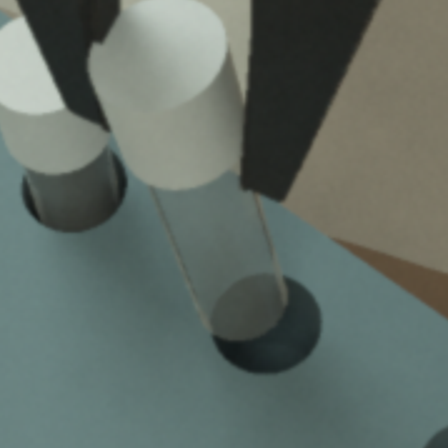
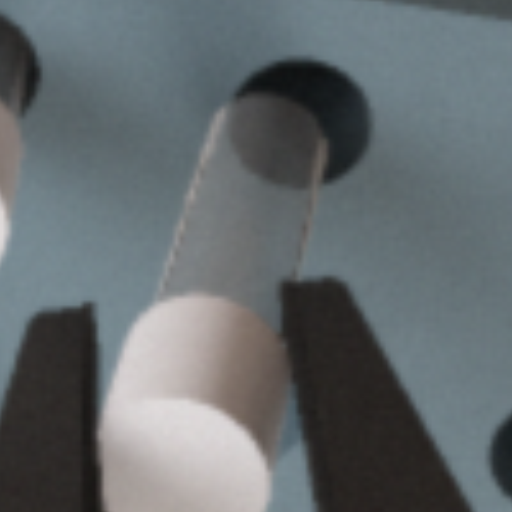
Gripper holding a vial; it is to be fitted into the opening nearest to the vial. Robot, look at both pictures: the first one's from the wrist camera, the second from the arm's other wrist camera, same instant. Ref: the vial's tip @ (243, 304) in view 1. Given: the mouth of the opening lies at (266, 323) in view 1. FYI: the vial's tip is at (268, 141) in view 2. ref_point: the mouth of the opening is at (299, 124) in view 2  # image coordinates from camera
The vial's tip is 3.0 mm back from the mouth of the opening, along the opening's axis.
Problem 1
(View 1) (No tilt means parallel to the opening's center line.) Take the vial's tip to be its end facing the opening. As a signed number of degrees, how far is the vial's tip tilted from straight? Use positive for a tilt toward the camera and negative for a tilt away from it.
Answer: +4°
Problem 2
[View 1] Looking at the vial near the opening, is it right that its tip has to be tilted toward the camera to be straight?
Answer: No
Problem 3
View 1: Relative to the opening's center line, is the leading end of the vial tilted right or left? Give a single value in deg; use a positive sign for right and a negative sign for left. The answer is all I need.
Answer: 8
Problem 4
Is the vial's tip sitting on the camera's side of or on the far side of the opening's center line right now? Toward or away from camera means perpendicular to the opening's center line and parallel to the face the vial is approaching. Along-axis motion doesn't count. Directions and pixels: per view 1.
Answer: Far side
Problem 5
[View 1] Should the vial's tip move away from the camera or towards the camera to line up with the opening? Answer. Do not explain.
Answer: Towards
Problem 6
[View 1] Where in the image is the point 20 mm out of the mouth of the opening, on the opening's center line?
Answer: (262, 249)
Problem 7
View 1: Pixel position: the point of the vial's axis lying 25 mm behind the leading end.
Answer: (205, 195)
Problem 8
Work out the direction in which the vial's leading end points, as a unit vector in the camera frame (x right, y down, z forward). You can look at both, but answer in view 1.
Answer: [0.21, 0.36, 0.91]
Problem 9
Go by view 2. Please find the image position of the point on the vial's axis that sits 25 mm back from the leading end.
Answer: (229, 287)
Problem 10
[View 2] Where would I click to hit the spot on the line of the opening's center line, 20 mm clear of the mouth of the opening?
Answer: (305, 234)
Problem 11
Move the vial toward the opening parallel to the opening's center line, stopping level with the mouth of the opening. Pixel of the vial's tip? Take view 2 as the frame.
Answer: (268, 126)
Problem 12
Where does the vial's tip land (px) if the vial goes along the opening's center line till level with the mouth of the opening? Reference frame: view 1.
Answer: (244, 314)
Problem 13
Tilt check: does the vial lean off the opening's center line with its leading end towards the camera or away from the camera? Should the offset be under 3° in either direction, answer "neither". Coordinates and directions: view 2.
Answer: neither
